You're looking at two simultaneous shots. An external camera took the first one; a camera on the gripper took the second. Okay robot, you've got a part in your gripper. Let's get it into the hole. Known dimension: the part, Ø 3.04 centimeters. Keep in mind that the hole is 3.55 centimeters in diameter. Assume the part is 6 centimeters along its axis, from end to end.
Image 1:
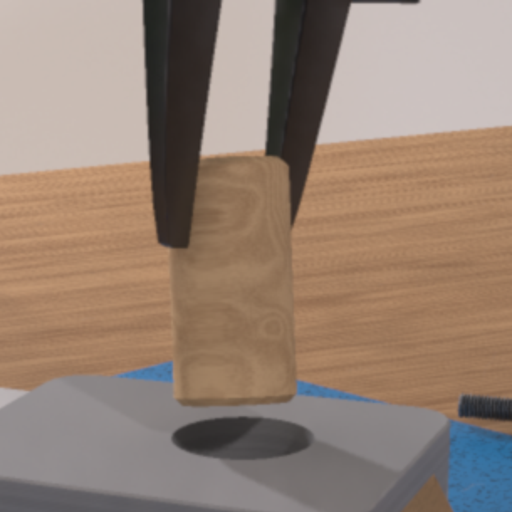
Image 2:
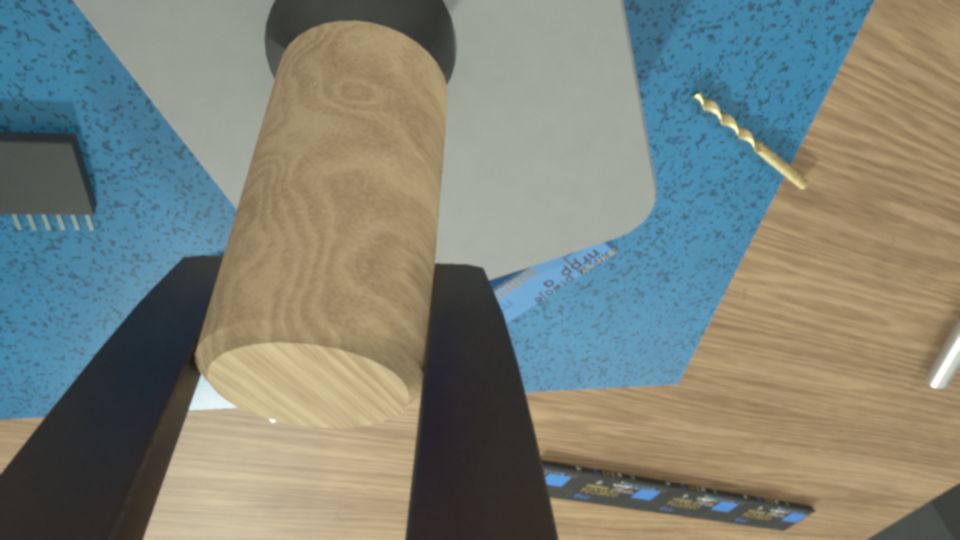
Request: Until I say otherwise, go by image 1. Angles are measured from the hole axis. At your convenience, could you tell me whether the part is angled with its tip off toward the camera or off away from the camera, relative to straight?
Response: Toward
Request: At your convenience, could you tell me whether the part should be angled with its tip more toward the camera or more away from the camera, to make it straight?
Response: Away
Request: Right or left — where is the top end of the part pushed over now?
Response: It is pushed over to the left.
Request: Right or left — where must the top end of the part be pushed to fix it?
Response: It must be pushed to the right.
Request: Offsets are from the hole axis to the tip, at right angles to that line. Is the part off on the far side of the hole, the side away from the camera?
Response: Yes
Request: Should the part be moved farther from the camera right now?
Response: No
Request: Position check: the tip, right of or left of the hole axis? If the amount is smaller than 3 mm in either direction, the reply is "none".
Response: none
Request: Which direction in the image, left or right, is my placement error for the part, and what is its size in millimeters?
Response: Left, 1.7 mm
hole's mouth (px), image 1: (242, 437)
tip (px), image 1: (235, 403)
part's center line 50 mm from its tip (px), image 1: (227, 203)
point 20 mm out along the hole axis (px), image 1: (242, 360)
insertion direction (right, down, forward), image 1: [0.05, 0.96, 0.28]
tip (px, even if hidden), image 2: (365, 85)
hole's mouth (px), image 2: (363, 51)
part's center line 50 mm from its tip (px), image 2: (322, 324)
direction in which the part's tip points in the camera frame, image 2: [0.03, -0.82, 0.57]
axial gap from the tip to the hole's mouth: 8.4 mm
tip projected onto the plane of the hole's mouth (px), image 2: (364, 62)
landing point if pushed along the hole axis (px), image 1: (235, 435)
